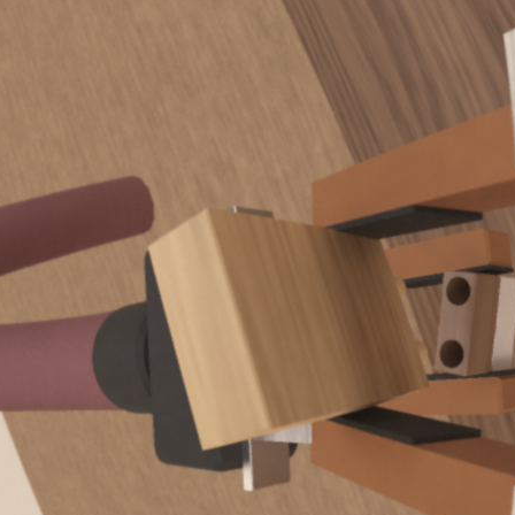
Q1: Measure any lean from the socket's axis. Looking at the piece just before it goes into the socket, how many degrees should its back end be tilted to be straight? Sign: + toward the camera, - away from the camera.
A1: -10°
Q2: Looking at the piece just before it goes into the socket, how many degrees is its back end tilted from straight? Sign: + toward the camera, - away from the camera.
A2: +10°
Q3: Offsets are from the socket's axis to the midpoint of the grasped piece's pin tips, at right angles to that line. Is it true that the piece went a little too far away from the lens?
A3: Yes
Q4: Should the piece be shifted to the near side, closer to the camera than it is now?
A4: Yes
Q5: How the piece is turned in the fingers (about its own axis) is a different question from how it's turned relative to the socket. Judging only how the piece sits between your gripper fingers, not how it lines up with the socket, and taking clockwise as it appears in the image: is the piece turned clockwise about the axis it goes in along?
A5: No
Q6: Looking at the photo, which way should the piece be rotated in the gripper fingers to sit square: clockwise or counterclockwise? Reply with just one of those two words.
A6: clockwise
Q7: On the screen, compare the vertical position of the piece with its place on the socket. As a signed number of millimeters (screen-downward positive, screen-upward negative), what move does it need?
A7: +0.7 mm
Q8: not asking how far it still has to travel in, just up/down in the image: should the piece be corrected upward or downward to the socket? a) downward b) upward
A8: a
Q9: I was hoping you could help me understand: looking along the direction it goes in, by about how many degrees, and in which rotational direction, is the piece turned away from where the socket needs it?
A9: 27° counterclockwise
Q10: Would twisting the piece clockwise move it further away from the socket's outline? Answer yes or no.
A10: No
